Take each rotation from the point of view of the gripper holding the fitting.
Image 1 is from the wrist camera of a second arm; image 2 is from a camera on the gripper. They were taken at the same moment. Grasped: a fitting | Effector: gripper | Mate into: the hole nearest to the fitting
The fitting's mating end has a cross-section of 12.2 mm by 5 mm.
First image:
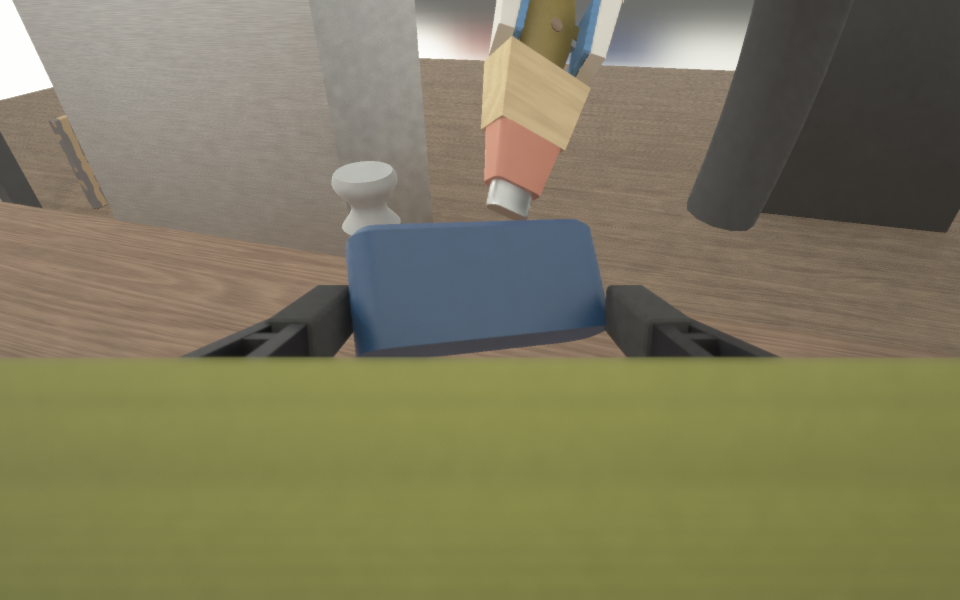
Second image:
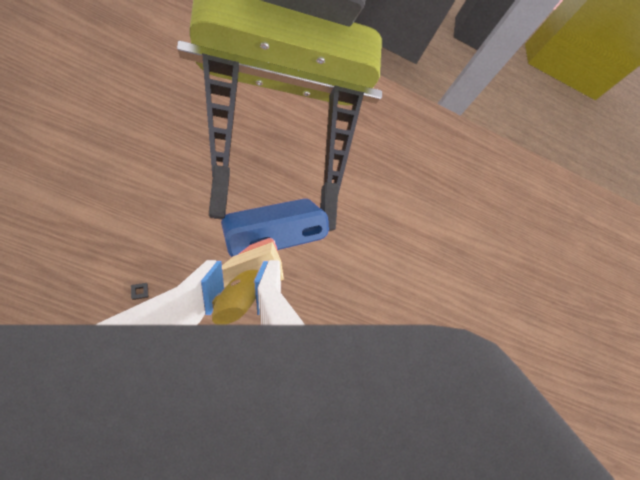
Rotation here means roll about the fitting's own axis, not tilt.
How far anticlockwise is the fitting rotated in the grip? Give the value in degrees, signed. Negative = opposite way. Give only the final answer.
+21
